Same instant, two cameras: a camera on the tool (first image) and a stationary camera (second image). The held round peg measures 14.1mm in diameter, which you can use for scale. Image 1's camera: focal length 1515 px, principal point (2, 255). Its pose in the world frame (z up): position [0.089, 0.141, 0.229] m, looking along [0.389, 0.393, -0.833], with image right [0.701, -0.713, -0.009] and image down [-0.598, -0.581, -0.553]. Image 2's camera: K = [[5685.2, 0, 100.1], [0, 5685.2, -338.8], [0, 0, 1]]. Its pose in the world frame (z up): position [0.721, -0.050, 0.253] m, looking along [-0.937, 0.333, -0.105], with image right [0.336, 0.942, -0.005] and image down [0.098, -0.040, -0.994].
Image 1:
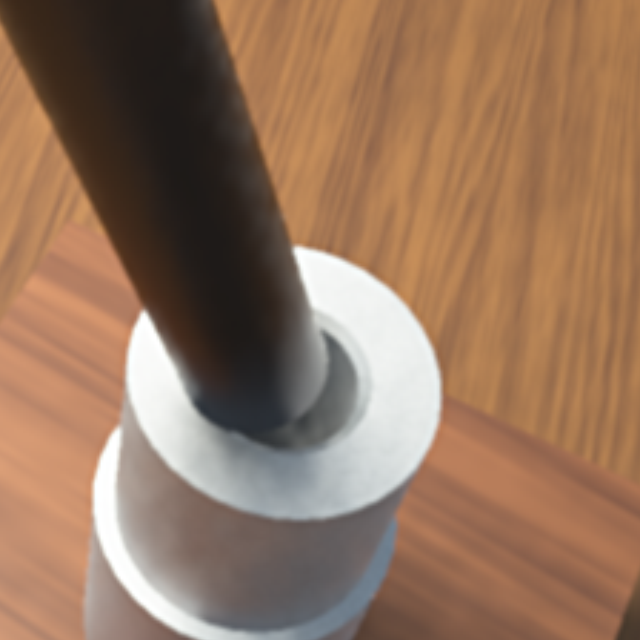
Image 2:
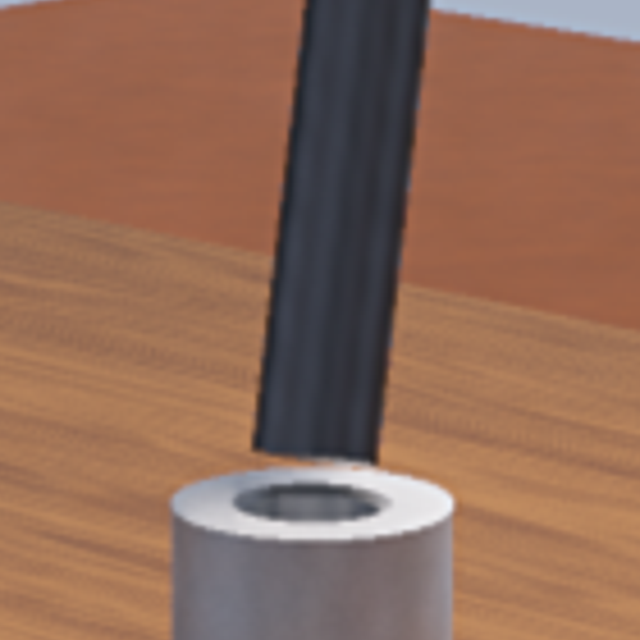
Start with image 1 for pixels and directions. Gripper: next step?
Tilt the held round peg's upper end 17° right and 7° away from the camera, pivoting on its leading end. Move the held round peg 3 mm right and 2 mm away from the camera. Then guide it straight in.
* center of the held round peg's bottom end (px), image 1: (254, 366)
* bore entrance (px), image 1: (283, 374)
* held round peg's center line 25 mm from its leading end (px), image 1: (197, 228)
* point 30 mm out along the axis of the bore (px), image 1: (336, 196)
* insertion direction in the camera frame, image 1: [0.01, 0.55, 0.83]
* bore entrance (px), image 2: (311, 502)
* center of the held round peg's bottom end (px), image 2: (314, 459)
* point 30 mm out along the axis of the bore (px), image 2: (311, 230)
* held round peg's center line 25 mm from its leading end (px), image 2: (340, 231)
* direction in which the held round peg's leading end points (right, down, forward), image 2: [-0.12, 0.98, -0.18]
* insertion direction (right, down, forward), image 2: [0.00, 0.99, 0.11]
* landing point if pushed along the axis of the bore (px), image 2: (314, 494)
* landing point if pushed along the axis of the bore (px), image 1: (249, 386)
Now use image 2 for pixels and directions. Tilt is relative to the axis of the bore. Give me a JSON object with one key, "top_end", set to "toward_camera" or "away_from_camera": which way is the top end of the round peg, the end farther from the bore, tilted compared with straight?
{"top_end": "away_from_camera"}
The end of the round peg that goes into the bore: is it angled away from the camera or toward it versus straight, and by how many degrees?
Toward the camera, 17°
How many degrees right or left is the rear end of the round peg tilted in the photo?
7° right.
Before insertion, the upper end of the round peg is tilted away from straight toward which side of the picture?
Right
